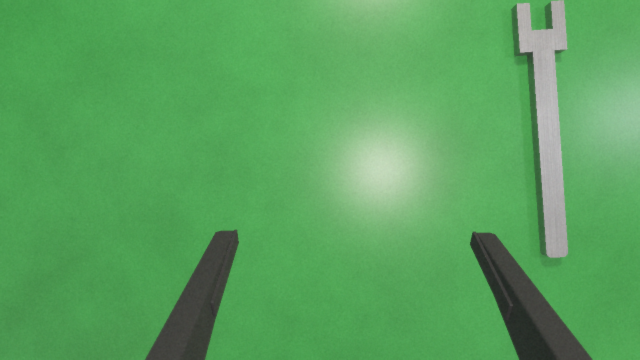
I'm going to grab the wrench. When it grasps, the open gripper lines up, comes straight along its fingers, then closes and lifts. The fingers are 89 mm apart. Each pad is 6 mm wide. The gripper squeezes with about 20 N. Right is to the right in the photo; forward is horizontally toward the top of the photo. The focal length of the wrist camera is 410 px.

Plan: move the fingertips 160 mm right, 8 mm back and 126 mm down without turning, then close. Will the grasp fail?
Yes.

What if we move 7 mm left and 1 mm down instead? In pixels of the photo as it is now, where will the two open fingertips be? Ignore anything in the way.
(219, 235) and (450, 237)

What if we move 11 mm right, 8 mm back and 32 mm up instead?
(251, 275) and (545, 278)

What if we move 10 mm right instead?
(263, 236) and (496, 237)

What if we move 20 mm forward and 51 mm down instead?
(260, 182) and (435, 183)
